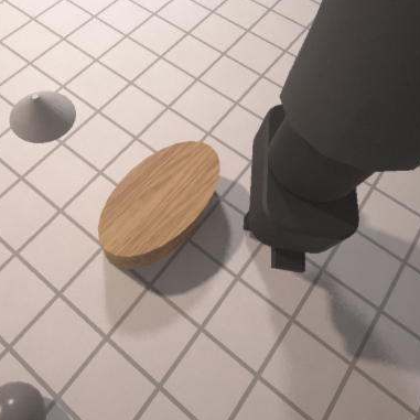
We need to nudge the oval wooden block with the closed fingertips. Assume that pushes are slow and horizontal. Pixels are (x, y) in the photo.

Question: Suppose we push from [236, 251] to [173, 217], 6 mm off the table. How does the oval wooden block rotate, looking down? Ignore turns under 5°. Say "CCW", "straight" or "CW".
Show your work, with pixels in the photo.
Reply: In the photo, it goes mostly left.
The center of mass is at [160, 204]. Projected to the push's height, it's at [160, 210].
The push's line passes through the center of mass.
Pushing left, through the center of mass, slides it with almost no turn.
Answer: straight
